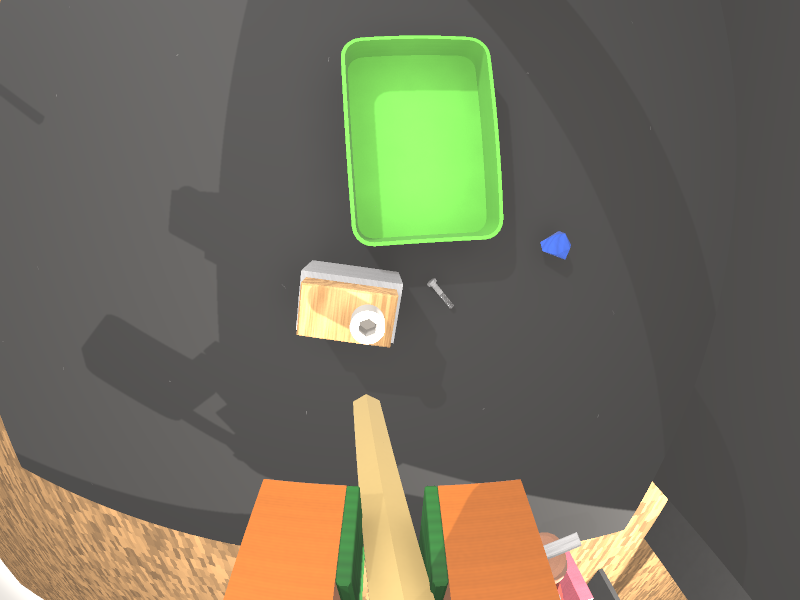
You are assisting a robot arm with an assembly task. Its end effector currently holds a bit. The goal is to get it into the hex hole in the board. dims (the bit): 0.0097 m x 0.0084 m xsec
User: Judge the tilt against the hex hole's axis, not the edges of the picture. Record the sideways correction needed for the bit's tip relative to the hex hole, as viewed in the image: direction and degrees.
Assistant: Right, 4°

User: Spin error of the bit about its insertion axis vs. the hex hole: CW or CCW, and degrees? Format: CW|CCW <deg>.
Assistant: CCW 9

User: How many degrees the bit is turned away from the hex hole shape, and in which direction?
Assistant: 9° counterclockwise

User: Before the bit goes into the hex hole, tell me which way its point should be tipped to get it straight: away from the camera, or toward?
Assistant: Toward
